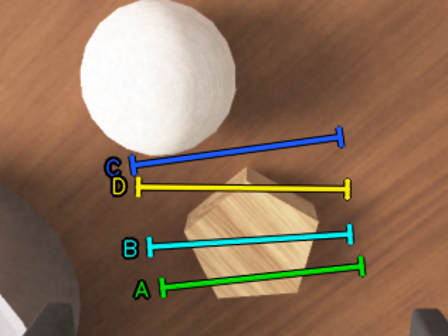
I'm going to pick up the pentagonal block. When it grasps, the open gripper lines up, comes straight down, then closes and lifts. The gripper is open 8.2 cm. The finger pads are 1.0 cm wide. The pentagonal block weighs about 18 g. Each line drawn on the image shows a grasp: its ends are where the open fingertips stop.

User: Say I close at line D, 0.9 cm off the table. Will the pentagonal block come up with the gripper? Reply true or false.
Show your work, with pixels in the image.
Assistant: Open fingertips: (138, 187) and (347, 189)
Way in: clear.
The fingers overlap it by 0.8 cm from their tips.
They meet a corner or a slope.
That's too steep for friction to hold.
Answer: false
